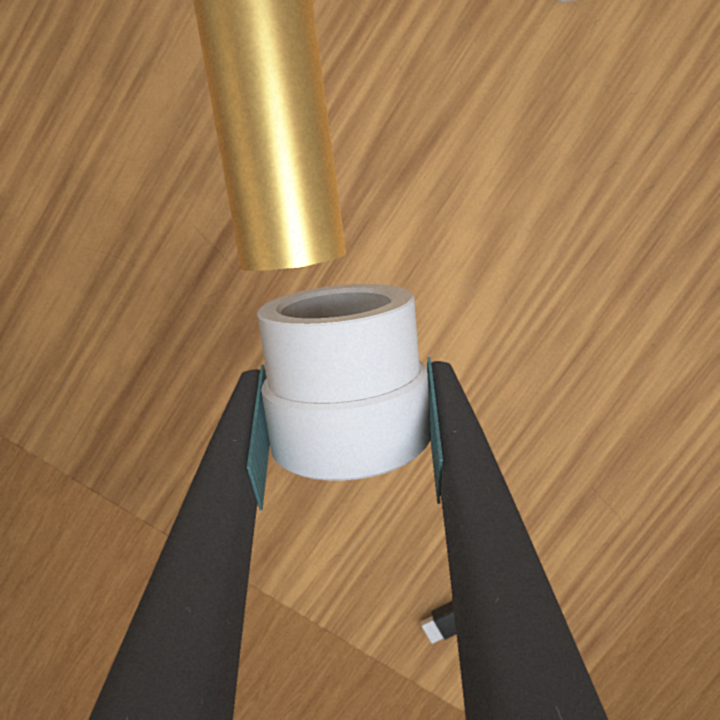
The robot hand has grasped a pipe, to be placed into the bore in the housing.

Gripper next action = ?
Tilt the pipe's tail end 3° nearer to the camera, pivoting on its tip. Move the pipe 7.3 mm to the right and 3.6 mm nearer to the camera. Then guide it straight in.
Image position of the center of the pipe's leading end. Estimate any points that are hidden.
x=293, y=260
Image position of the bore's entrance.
x=335, y=301
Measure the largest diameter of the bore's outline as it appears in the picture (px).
111 px
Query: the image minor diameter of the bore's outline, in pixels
26 px
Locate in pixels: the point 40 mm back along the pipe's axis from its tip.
x=260, y=44
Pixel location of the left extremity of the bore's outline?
x=280, y=308
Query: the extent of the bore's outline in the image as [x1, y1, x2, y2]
[280, 288, 390, 317]
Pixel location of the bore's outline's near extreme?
x=338, y=315
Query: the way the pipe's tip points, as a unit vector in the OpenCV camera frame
[0.13, 0.95, 0.27]
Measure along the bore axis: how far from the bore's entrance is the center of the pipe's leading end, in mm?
8.6 mm
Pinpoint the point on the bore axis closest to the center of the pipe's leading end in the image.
x=330, y=259
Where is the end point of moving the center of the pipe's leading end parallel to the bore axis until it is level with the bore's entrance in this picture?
x=299, y=302
